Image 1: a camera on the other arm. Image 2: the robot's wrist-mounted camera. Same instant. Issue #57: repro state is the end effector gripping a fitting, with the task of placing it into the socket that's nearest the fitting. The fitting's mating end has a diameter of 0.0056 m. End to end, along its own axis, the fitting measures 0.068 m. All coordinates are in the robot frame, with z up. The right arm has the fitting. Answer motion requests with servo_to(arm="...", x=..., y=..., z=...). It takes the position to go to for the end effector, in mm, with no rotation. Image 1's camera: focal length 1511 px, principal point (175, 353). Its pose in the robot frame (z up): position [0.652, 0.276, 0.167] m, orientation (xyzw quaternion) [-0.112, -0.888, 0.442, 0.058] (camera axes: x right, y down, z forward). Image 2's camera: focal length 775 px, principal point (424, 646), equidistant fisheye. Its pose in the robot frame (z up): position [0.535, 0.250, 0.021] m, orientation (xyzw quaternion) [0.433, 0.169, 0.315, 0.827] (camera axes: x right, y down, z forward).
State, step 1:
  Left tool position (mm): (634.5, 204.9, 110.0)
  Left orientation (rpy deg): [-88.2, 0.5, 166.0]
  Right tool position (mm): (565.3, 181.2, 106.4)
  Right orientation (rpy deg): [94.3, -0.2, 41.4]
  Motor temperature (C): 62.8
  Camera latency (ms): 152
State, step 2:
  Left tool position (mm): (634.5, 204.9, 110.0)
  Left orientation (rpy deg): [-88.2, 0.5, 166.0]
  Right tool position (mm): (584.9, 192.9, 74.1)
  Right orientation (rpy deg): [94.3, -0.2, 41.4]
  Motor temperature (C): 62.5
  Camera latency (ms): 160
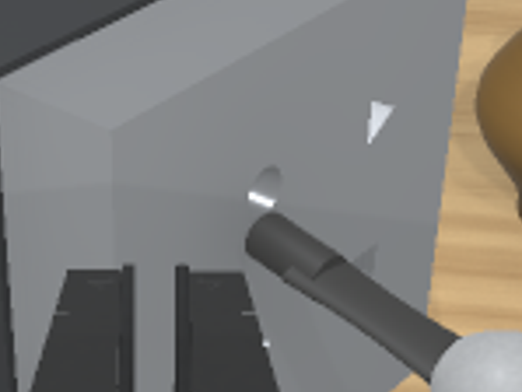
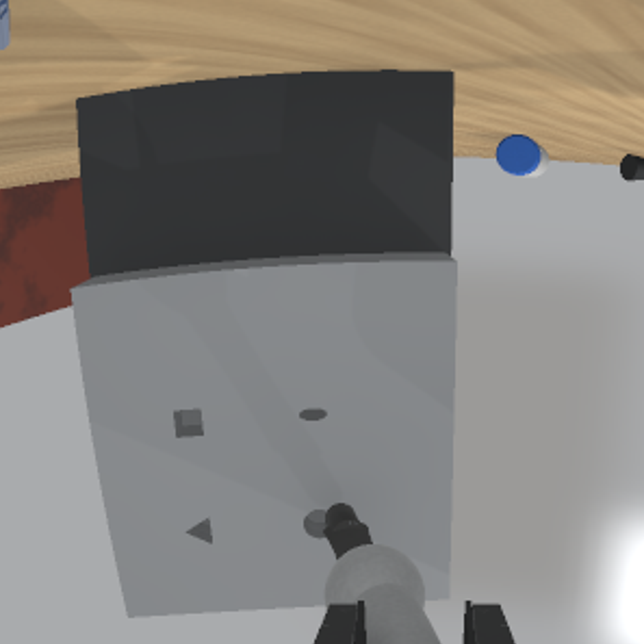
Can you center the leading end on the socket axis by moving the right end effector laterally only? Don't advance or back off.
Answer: servo_to(arm="right", x=581.7, y=190.6, z=76.5)
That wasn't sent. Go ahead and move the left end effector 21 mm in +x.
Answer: servo_to(arm="left", x=655.5, y=204.9, z=110.0)
